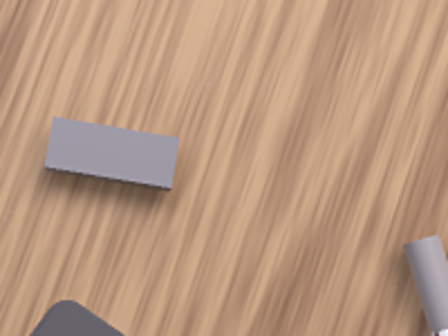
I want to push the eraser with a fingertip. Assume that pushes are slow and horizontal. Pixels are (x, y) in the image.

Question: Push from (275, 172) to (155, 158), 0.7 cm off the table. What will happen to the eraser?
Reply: It slides along with almost no turn.
